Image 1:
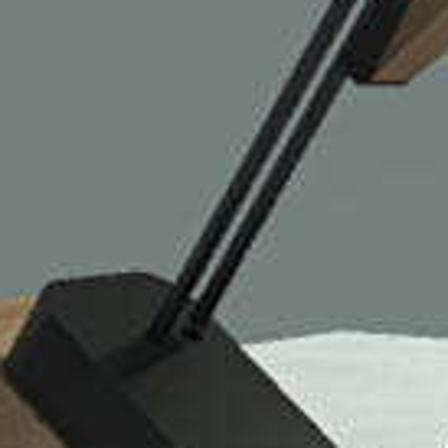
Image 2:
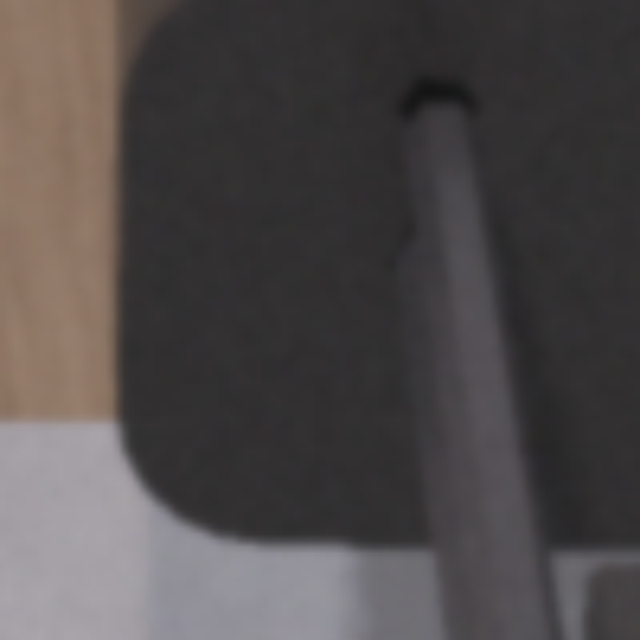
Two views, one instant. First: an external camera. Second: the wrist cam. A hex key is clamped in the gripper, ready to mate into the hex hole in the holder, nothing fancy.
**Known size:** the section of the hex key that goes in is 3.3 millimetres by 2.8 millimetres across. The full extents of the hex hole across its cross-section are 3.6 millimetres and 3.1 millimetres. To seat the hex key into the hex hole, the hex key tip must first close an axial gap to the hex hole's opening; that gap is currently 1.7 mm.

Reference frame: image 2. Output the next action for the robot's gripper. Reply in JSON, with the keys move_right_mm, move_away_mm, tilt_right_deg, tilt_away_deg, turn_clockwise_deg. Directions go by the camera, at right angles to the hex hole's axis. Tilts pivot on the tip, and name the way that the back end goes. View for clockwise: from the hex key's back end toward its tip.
{"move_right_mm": 0.0, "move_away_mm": 0.0, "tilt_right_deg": 0, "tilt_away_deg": 0, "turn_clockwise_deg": 0}
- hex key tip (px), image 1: (195, 324)
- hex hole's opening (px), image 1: (190, 333)
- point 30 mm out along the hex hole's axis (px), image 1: (282, 170)
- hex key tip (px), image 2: (441, 132)
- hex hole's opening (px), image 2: (438, 114)
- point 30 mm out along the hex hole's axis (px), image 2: (493, 459)
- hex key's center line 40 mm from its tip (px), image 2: (517, 623)
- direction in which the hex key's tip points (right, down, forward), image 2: [0.06, -0.40, 0.91]
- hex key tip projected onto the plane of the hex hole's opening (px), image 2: (438, 115)
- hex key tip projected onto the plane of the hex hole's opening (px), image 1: (190, 333)
